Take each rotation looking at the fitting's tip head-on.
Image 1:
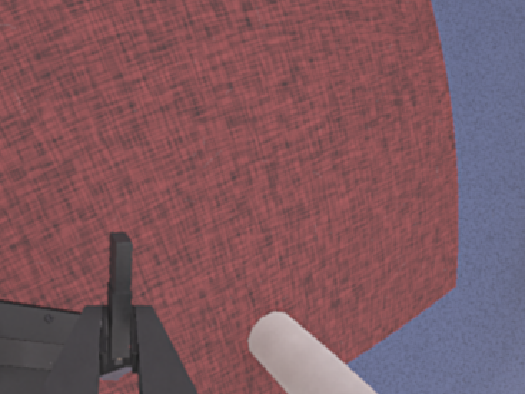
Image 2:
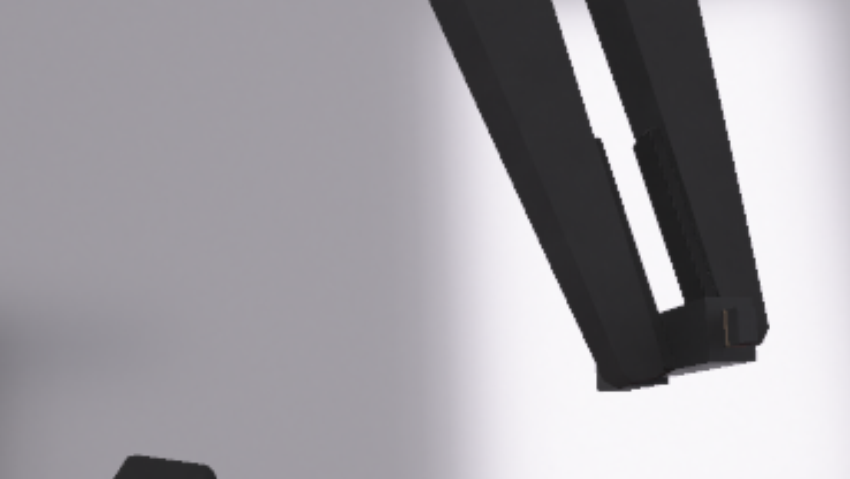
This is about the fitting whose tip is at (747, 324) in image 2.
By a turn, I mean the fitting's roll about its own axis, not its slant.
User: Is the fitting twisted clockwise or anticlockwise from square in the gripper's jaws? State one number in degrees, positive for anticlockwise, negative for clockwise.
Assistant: -13

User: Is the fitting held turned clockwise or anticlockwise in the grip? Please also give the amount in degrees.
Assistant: clockwise, 13 deg
